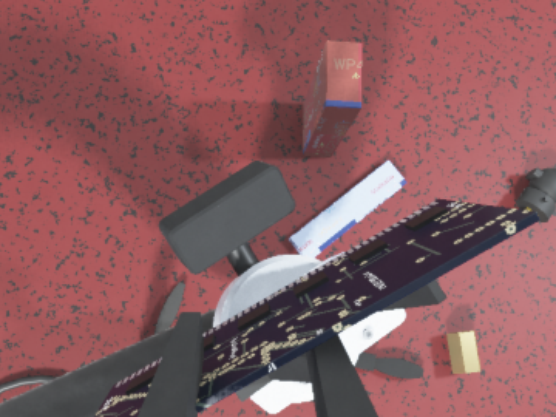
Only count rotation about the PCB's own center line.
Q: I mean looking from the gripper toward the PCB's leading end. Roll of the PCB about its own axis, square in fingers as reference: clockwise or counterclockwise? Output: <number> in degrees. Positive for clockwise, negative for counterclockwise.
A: -29
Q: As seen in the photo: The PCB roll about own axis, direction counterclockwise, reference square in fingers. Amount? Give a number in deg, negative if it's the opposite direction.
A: 29
